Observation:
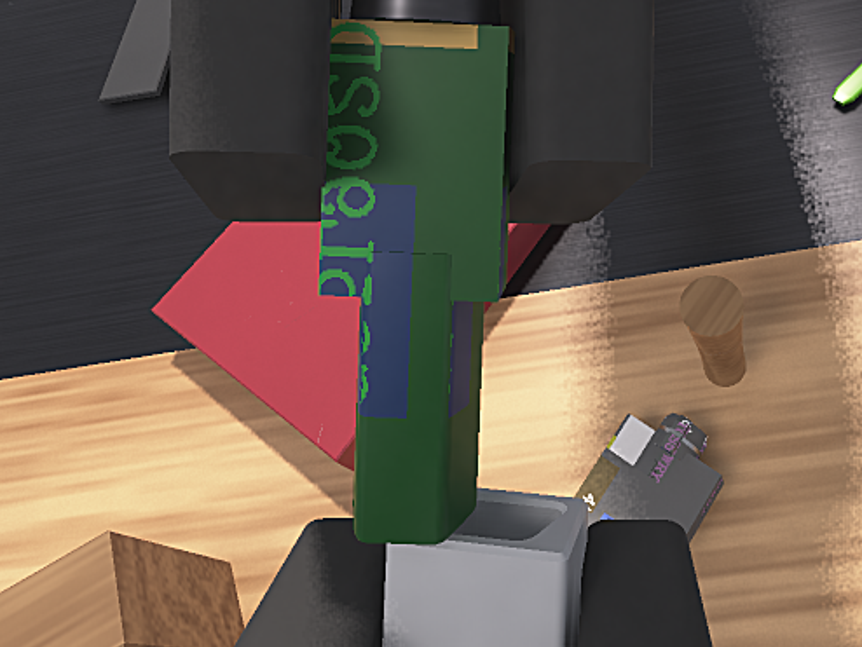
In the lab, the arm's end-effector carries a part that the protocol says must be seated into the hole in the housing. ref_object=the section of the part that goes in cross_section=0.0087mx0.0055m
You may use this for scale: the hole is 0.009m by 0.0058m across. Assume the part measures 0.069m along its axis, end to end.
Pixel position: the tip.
[407, 524]

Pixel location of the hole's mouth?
[493, 515]

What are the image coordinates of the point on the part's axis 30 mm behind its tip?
[424, 83]

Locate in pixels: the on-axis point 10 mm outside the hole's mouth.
[499, 374]

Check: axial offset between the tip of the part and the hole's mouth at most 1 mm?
yes

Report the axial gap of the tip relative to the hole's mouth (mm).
0.2 mm

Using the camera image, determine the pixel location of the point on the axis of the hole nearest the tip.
[493, 511]

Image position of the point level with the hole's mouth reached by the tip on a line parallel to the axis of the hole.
[407, 527]

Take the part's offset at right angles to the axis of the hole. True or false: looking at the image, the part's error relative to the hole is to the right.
False

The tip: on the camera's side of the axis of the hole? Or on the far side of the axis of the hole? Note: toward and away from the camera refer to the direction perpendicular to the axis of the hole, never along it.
camera's side

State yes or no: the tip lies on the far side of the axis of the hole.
no

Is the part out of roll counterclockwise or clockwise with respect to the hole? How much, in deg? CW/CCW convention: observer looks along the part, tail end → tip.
counterclockwise, 9 deg

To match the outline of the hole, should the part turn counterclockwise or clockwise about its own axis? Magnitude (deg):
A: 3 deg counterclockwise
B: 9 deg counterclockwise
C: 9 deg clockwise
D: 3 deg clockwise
C

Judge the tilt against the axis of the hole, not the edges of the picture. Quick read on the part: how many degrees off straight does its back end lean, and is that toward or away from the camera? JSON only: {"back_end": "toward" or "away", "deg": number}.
{"back_end": "toward", "deg": 2}

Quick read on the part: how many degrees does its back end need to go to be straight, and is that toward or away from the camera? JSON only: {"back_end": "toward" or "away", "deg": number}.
{"back_end": "away", "deg": 2}

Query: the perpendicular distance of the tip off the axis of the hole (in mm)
6.0 mm

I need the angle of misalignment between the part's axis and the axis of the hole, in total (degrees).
2 deg
